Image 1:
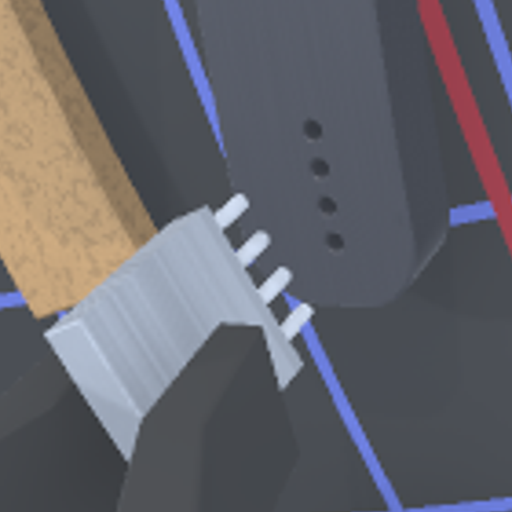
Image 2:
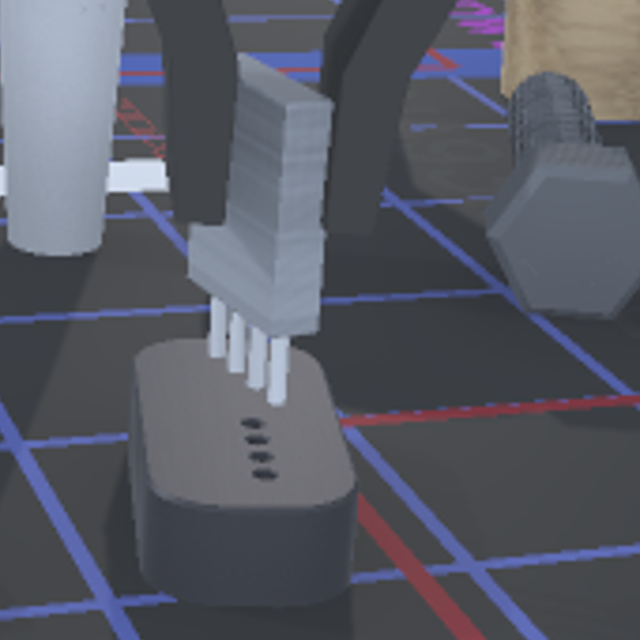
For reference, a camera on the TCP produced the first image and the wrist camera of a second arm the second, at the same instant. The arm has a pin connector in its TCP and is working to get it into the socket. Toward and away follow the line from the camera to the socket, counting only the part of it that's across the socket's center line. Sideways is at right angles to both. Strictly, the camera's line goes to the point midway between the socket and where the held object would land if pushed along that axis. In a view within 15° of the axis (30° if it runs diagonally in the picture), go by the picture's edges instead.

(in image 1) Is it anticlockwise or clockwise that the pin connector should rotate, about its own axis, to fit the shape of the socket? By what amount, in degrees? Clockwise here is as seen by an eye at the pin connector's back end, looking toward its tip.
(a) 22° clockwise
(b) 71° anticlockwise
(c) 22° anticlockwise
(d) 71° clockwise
a
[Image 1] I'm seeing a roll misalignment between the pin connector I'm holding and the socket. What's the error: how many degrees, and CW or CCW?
22° CCW
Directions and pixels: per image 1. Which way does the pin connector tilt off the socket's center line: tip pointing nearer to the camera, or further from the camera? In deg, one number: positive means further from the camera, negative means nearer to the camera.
0
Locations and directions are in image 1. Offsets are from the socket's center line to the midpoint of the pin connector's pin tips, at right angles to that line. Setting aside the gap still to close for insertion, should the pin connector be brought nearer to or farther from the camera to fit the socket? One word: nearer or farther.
nearer
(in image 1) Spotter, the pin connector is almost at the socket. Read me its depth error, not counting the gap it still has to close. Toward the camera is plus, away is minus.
-4.8 mm
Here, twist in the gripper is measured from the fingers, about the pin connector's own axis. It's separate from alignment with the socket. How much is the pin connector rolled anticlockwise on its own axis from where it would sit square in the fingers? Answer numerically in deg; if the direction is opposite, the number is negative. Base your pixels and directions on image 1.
22
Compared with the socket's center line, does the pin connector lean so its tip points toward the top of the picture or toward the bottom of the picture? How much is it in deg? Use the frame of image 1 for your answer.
0°
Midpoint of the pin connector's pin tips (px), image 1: (272, 256)
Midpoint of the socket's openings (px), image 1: (323, 188)
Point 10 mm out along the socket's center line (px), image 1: (288, 222)
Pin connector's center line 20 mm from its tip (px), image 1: (193, 338)
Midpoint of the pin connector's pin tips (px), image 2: (245, 377)
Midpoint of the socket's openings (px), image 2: (259, 448)
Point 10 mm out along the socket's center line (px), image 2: (264, 372)
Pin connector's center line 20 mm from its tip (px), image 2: (256, 216)
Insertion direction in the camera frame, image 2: [-0.07, 0.92, 0.39]
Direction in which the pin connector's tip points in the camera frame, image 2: [-0.07, 0.92, 0.39]
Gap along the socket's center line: 10.9 mm
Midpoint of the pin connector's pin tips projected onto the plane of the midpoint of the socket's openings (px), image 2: (240, 462)
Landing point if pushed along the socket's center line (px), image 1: (311, 218)
